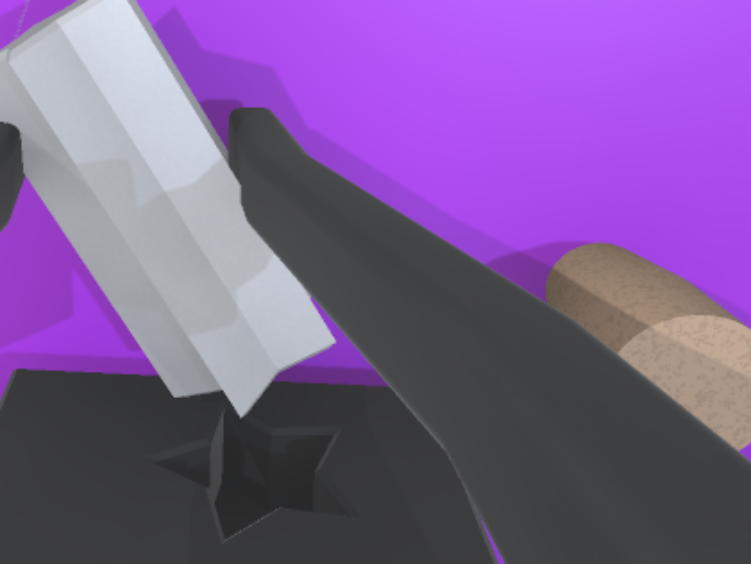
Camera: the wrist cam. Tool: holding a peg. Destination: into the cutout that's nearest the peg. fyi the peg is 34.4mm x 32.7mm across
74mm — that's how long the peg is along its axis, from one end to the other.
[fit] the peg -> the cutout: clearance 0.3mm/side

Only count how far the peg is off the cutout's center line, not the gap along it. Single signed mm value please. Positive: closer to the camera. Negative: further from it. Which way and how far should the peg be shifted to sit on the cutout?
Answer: 13.8
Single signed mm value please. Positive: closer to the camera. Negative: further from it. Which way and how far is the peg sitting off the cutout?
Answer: -13.8
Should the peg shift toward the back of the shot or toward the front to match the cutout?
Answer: Toward the front
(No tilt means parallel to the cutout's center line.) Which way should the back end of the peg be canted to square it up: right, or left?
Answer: It should be canted right.
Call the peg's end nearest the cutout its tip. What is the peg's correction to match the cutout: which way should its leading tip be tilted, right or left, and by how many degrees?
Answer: Left, 31 degrees
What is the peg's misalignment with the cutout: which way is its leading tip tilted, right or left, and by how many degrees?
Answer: Right, 31 degrees
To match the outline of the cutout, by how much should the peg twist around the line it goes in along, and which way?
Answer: Clockwise, 6°.
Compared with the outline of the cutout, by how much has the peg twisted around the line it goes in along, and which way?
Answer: Anticlockwise, 6°.
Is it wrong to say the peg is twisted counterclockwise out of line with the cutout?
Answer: No
